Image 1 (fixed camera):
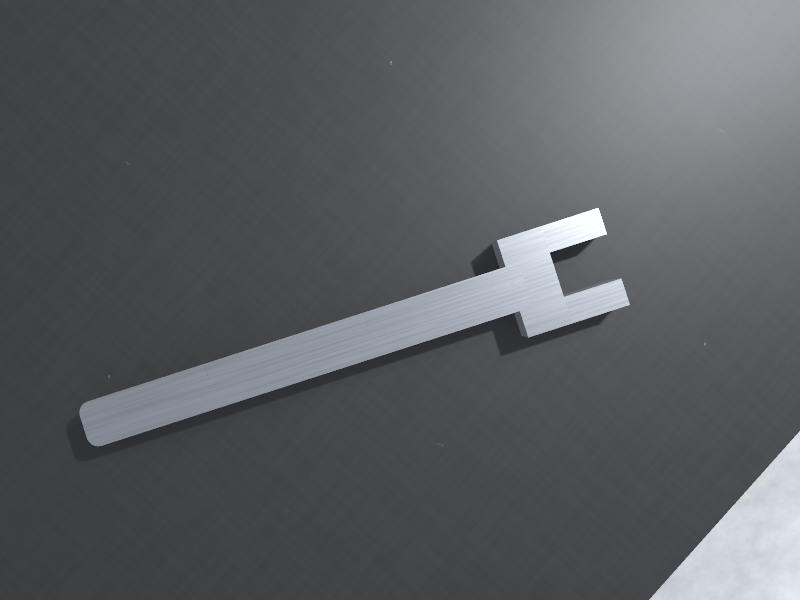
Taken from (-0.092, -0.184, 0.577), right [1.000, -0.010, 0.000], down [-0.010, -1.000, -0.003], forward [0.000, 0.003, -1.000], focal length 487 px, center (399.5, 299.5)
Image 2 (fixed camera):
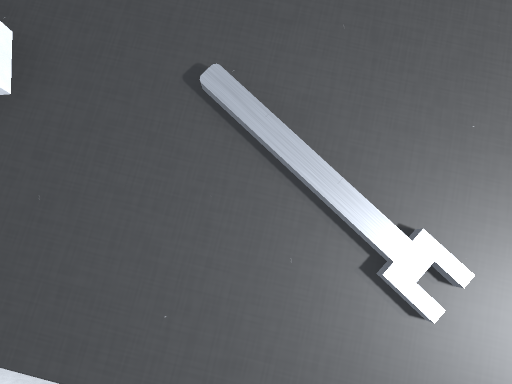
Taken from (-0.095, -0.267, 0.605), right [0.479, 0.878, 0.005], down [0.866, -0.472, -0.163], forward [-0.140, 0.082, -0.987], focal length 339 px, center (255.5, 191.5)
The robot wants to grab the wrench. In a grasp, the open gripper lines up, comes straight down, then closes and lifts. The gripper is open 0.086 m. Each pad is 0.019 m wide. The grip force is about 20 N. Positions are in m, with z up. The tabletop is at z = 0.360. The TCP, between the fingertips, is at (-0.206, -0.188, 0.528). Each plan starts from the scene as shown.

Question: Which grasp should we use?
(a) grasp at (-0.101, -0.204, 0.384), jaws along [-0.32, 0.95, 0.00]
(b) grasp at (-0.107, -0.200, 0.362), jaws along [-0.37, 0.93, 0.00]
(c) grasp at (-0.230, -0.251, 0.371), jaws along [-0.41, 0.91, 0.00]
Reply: (b)

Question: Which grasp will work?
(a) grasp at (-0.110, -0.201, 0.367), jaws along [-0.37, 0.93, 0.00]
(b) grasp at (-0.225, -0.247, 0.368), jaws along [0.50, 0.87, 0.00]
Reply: (a)

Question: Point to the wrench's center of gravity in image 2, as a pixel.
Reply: (333, 190)

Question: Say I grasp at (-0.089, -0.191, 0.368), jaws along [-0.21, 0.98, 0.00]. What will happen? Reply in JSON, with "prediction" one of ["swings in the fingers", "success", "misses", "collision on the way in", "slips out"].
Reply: {"prediction": "success"}

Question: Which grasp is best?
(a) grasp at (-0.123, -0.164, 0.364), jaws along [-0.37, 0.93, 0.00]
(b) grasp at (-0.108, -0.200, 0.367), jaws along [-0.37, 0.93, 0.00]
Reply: (b)
